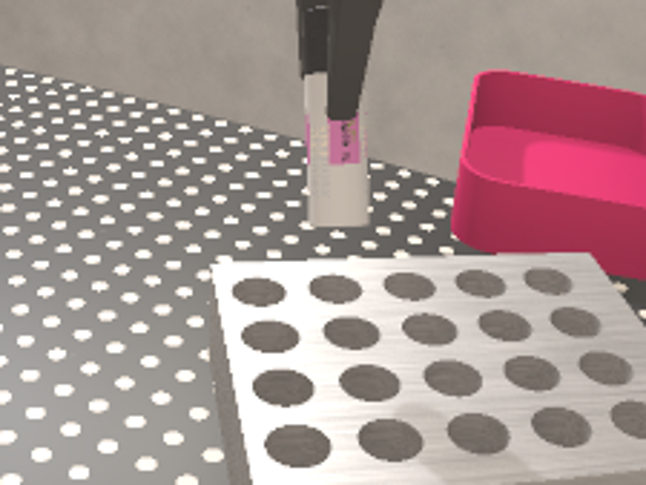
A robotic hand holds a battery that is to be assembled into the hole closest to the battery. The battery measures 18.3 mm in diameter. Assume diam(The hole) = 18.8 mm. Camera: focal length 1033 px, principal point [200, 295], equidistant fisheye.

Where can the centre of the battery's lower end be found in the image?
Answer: [339, 225]

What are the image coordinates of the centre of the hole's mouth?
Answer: [351, 332]

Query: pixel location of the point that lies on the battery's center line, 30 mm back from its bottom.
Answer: [336, 126]

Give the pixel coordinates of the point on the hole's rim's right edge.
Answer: [380, 335]

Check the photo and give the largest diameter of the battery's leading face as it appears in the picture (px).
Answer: 60 px

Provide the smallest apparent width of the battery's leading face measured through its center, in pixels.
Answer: 3 px

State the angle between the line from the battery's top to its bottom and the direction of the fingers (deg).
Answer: 26°

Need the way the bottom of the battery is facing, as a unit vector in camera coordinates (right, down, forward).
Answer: [0.04, 0.99, 0.12]

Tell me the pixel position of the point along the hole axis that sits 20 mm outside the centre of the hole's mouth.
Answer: [357, 280]

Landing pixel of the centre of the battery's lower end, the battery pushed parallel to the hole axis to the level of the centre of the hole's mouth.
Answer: [328, 333]

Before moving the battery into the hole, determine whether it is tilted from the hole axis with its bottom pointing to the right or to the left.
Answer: Right

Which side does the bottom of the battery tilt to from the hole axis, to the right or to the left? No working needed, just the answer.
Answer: Right

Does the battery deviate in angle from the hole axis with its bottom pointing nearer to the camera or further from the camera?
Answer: Nearer

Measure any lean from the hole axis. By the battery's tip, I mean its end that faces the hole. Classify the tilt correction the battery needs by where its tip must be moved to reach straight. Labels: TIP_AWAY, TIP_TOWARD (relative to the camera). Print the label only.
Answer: TIP_AWAY
